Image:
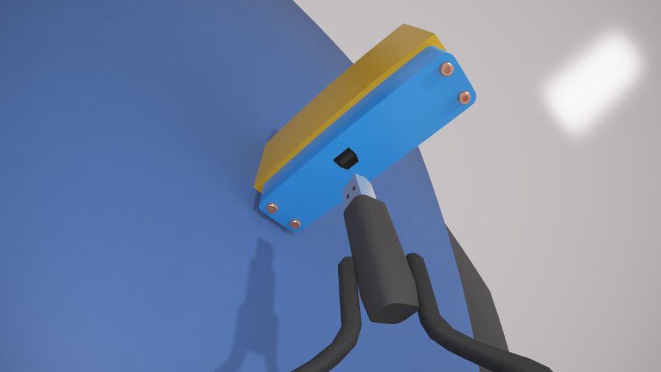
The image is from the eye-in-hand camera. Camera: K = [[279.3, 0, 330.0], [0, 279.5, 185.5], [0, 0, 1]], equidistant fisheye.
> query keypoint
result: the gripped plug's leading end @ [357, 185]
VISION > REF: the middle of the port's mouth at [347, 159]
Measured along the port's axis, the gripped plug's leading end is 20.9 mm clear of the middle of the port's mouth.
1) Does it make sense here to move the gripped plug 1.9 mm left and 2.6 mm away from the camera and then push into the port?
Not yet. Tilt the gripped plug's tail end 3° left, pivoting on its tip. Twist it 17° clockwise, as seen from its tail end. Then make that move, and push it straight in.
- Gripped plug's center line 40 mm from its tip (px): [387, 287]
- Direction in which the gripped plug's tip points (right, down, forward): [-0.10, -0.59, 0.80]
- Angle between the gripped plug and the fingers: 4°
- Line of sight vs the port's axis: 33°
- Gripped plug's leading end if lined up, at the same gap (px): [352, 192]
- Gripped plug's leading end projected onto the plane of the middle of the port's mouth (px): [350, 153]
